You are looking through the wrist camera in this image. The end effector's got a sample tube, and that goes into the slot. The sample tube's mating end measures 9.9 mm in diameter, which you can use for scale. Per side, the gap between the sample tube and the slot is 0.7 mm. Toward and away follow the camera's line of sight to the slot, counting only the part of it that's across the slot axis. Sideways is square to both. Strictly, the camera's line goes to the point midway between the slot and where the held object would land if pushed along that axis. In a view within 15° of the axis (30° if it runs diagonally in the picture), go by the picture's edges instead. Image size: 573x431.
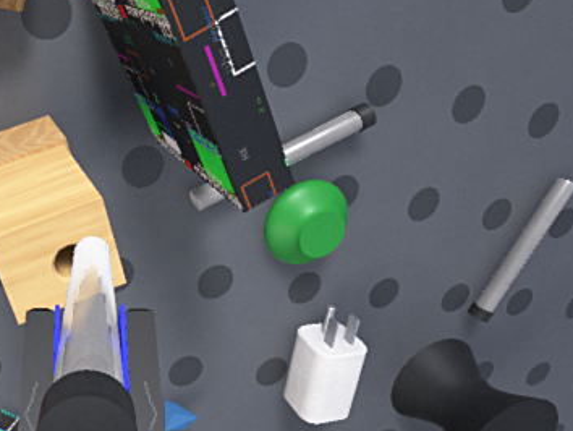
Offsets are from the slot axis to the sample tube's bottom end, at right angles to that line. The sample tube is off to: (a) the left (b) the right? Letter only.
b
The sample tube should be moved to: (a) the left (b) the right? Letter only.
a
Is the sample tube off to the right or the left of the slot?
It's off to the right.
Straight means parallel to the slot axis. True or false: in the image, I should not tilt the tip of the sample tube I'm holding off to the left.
False
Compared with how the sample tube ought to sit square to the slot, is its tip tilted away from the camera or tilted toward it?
Away from the camera
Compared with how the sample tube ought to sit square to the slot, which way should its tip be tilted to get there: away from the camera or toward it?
Toward it
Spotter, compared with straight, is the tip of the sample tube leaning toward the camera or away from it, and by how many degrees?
Away from the camera, 21°
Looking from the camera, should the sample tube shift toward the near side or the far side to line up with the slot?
Far side
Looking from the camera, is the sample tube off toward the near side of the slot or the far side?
Near side
